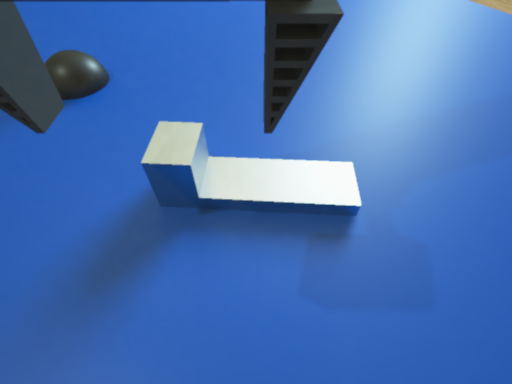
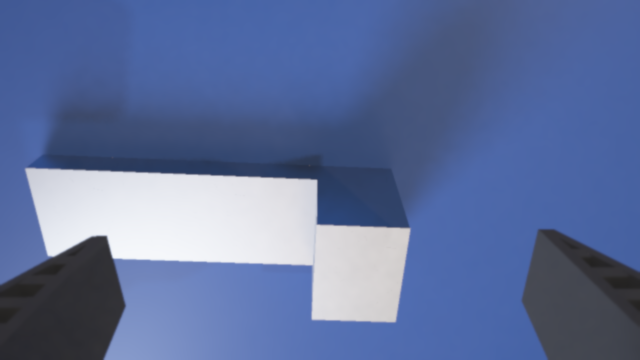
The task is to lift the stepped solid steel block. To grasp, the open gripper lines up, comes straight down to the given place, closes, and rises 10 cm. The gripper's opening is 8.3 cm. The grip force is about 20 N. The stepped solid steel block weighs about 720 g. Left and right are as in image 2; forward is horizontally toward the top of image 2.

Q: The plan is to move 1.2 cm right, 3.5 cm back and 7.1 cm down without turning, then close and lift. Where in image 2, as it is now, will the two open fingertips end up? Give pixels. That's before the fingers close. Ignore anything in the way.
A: (240, 227) and (465, 224)

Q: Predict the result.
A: It's held firmly, and lifts cleanly.

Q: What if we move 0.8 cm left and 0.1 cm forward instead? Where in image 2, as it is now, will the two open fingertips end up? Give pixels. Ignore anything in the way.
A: (74, 268) and (488, 263)

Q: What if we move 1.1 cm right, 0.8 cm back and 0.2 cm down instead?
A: (182, 292) and (571, 287)

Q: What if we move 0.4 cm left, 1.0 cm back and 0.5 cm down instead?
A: (115, 295) and (491, 289)

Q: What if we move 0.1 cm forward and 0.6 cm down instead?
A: (127, 247) and (518, 242)
